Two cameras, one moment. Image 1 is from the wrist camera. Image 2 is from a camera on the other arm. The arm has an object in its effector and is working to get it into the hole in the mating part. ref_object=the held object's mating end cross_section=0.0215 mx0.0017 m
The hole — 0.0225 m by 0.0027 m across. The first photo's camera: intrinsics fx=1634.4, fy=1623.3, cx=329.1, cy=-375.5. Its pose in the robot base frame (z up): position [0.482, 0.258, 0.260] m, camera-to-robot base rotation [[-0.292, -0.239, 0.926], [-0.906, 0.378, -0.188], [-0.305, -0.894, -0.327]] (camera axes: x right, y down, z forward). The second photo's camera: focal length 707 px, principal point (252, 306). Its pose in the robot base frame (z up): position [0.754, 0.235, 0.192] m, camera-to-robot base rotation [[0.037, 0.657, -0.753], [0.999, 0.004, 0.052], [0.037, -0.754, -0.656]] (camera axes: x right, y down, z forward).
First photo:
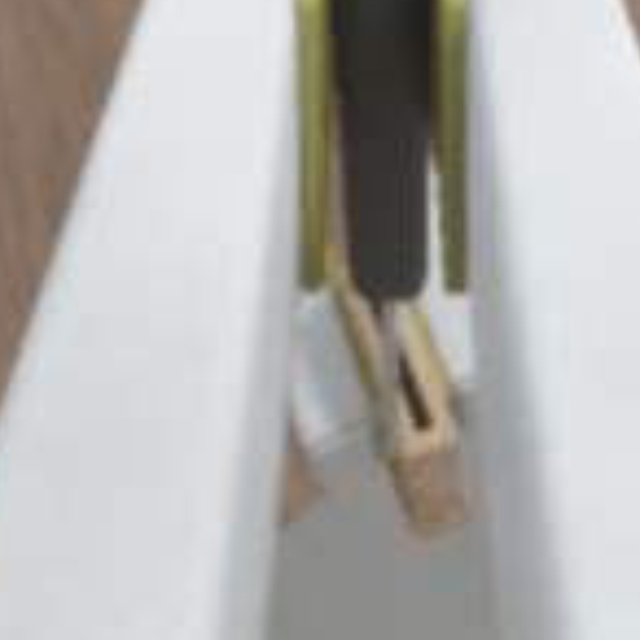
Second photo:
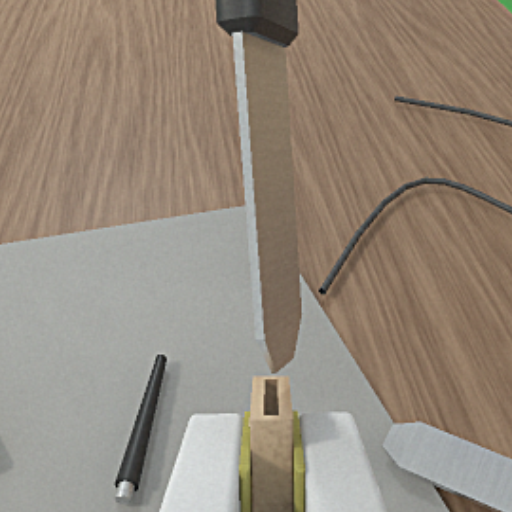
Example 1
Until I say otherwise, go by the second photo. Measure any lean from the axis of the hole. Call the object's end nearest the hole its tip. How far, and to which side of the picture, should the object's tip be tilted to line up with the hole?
3° to the left
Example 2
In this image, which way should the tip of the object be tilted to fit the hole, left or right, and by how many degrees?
Left, 3 degrees
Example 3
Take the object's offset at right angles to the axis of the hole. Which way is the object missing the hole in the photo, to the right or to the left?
It's missing it to the right.
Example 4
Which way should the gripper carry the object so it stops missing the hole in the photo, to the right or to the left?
It should carry it to the left.
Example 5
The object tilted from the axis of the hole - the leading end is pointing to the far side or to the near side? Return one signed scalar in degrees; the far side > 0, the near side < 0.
+1
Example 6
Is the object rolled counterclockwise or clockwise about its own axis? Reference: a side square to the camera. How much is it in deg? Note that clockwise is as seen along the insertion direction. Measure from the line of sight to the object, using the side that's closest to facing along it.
Clockwise, 21°
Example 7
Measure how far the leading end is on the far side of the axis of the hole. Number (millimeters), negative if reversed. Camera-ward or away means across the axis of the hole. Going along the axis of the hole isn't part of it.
+6
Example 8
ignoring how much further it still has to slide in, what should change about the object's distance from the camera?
make it closer
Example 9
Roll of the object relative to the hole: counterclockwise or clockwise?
Clockwise
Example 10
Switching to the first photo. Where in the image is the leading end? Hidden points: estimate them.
(392, 388)
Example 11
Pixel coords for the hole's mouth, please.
(395, 349)
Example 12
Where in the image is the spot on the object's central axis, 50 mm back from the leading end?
(388, 238)
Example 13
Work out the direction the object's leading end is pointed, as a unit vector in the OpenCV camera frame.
[0.04, 0.68, 0.73]
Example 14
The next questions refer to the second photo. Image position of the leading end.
(283, 365)
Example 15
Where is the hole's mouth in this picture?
(271, 395)
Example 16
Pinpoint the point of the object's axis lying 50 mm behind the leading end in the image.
(265, 100)
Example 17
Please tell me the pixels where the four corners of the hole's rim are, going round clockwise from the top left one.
(264, 379), (277, 379), (279, 415), (263, 415)
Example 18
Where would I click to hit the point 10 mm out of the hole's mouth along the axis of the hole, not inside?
(270, 343)
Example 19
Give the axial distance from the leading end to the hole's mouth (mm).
4 mm
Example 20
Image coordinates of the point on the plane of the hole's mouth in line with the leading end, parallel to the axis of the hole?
(283, 386)
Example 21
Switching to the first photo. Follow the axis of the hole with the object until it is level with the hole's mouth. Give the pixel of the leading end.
(394, 397)
